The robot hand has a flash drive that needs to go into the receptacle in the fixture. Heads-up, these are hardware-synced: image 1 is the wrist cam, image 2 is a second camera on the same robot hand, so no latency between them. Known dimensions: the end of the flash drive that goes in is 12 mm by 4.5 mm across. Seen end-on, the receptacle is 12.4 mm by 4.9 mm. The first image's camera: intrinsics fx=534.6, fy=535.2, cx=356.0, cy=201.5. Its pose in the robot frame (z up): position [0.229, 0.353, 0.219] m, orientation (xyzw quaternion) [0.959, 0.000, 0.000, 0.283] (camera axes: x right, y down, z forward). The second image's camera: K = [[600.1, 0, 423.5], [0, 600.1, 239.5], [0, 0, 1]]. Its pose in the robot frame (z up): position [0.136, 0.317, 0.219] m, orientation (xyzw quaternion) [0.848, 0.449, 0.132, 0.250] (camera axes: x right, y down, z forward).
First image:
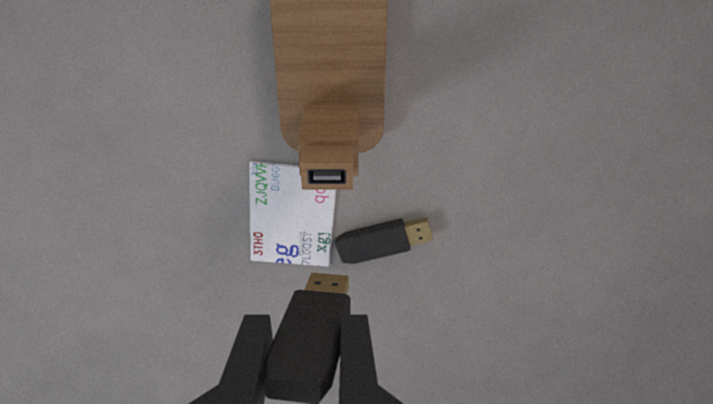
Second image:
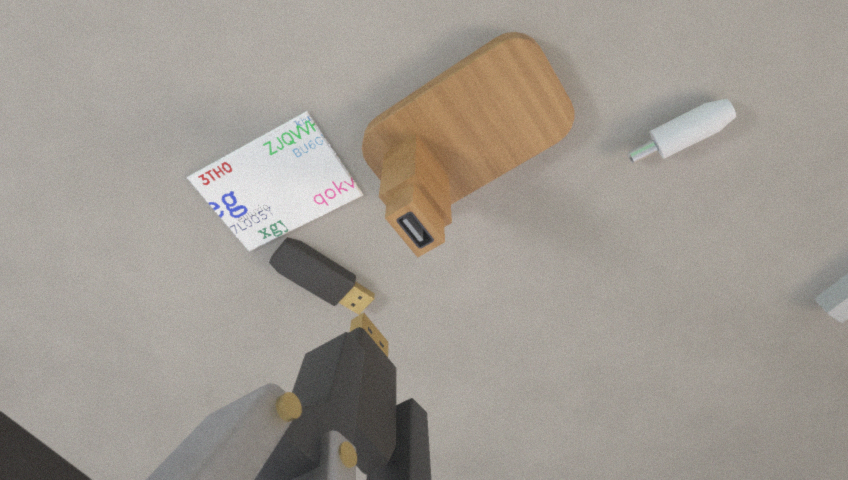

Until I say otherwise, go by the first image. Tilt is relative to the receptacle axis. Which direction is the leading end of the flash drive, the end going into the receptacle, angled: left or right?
right
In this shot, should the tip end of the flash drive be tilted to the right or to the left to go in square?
It should be tilted to the left.
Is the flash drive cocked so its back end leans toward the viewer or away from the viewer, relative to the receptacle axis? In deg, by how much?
7 deg toward
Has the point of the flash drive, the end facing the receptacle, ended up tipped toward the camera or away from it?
Away from it
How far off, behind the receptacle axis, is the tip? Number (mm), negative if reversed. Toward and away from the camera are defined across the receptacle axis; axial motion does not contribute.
+16.0
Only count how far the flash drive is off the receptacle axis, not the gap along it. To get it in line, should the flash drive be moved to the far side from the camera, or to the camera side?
To the camera side, 16.0 mm.
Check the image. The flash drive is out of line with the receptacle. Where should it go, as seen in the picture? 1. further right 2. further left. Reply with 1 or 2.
2
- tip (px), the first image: [329, 279]
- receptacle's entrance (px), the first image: [326, 176]
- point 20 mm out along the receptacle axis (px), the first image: [324, 208]
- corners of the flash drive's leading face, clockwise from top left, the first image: [310, 271], [348, 275], [348, 287], [311, 284]
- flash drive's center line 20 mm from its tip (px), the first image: [316, 318]
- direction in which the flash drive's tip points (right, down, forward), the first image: [0.14, -0.42, 0.90]
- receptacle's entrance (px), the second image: [415, 230]
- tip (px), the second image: [370, 331]
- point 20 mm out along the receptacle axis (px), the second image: [414, 266]
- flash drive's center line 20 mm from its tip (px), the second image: [366, 372]
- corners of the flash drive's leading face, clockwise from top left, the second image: [350, 319], [363, 311], [389, 342], [376, 350]
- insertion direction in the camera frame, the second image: [0.00, -0.54, 0.84]
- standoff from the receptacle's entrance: 35.8 mm
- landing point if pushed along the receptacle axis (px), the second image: [378, 258]
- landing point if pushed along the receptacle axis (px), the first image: [334, 215]
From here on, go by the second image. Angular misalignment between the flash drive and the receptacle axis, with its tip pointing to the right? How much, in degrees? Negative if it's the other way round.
-1
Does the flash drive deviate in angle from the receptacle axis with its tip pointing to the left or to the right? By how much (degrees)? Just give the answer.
1 deg left
